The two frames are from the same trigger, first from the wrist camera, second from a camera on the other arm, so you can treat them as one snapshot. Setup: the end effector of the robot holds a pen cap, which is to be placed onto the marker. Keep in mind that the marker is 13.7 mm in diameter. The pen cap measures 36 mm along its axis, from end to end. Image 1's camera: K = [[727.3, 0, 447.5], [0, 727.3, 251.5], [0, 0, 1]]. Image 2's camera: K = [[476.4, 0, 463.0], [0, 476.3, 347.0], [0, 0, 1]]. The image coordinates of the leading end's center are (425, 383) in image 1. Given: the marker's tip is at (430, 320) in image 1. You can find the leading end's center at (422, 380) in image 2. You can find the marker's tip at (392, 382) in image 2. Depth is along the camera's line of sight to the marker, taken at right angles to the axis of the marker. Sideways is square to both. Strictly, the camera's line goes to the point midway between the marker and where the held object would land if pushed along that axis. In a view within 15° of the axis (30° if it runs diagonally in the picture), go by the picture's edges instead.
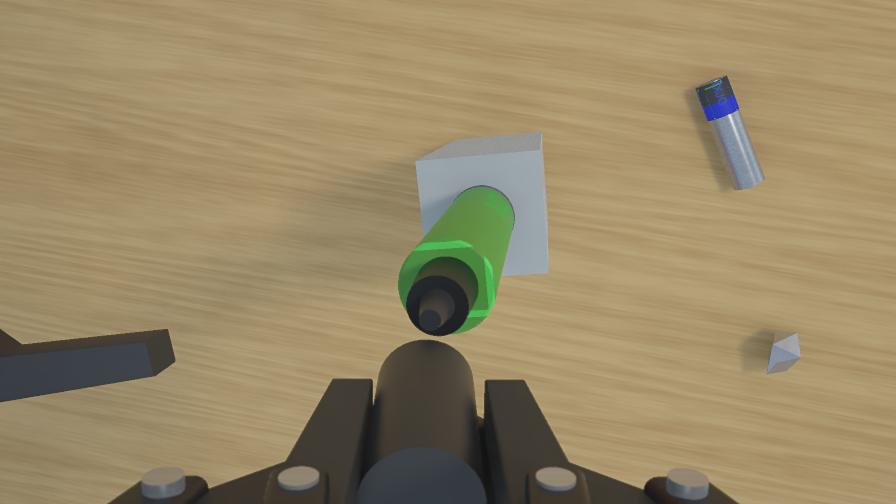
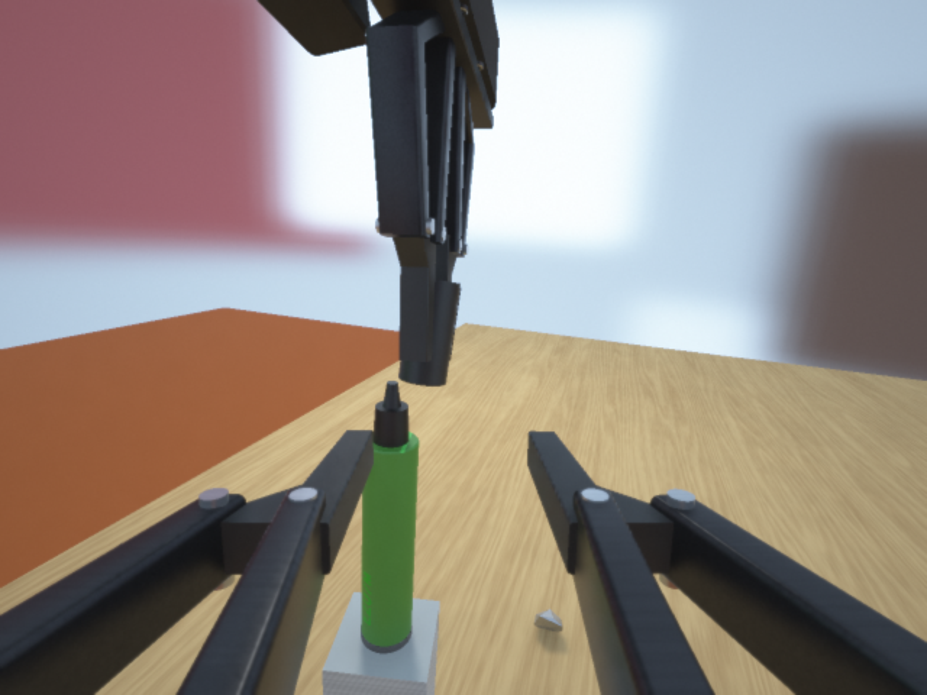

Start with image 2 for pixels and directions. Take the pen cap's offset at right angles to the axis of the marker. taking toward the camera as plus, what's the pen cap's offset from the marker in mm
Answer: +3.6 mm
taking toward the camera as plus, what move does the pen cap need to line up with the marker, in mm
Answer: -3.6 mm
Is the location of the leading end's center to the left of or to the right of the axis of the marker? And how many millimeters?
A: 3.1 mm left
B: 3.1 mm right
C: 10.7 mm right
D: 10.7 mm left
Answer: C
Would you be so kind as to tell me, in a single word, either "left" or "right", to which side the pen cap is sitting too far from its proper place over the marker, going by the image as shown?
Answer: right
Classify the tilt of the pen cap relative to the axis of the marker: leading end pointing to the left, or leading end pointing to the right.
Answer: Left
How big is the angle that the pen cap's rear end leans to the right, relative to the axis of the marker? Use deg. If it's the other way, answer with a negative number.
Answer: 6
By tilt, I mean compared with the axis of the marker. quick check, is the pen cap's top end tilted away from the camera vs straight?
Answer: yes
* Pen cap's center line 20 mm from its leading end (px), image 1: (423, 440)
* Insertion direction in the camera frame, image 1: [0.13, -0.21, 0.97]
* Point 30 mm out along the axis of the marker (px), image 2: (394, 301)
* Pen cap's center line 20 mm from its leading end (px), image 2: (429, 326)
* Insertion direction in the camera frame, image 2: [-0.06, 0.97, 0.25]
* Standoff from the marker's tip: 2.1 mm
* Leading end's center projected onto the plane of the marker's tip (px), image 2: (422, 386)
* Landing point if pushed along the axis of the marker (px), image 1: (427, 378)
